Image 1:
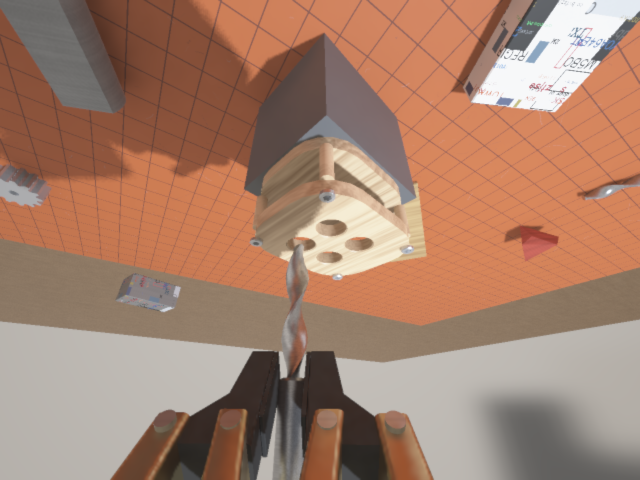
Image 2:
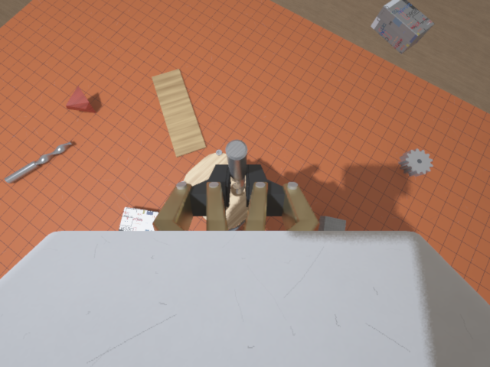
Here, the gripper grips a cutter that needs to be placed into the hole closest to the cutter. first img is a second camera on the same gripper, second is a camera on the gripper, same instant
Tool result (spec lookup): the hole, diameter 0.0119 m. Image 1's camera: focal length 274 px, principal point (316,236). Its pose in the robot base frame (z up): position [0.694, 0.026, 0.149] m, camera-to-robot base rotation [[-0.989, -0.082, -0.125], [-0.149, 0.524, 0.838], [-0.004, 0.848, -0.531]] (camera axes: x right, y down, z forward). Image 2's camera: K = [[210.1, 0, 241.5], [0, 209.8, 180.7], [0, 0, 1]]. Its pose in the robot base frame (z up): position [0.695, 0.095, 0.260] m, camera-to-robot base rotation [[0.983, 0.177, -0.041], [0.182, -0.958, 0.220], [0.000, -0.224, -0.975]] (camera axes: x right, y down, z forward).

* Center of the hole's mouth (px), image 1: (301,245)
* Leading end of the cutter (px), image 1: (298,249)
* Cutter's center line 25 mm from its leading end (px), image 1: (296,308)
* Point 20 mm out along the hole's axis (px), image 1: (299,290)
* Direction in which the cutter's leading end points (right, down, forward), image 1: [0.00, -0.85, 0.53]
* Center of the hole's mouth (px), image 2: (237,189)
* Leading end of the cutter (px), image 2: (239,189)
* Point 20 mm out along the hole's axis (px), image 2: (237,183)
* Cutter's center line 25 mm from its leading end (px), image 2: (238,182)
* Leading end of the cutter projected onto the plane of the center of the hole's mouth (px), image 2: (239,189)
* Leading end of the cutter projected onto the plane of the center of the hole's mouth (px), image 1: (298,244)
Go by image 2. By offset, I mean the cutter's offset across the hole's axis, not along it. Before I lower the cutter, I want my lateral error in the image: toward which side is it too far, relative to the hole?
The right.
